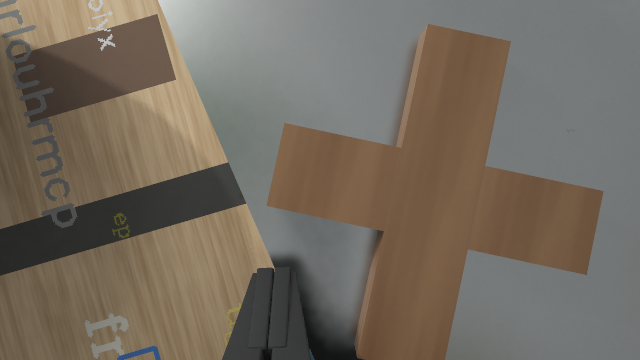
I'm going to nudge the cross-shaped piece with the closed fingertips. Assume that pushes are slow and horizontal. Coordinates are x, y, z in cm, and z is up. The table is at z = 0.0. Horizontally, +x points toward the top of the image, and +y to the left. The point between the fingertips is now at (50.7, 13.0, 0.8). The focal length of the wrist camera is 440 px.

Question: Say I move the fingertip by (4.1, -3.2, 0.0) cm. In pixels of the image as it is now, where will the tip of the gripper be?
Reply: (370, 162)

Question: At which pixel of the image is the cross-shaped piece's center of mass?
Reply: (429, 198)

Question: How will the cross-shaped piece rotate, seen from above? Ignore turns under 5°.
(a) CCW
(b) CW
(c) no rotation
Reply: b
